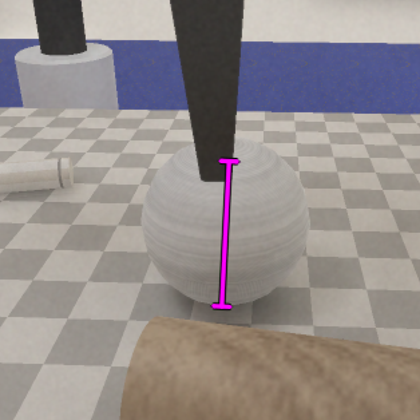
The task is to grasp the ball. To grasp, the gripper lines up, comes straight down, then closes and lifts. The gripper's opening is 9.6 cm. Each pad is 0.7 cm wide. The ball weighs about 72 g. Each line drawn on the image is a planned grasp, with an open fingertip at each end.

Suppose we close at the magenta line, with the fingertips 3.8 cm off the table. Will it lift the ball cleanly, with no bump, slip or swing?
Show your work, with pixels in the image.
Open fingertips: [229, 161] and [221, 306]
Way in: clear.
The fingers overlap it by 2.3 cm from their tips.
Width at the pads: 5.7 cm
Once gripped, the pads press on it about 10° from head-on.
Weight: about 72 g
Center of mass: [226, 219], 0.1 cm horizontally from the middle of where it's gripped
The pads can hold that.
Answer: Yes.
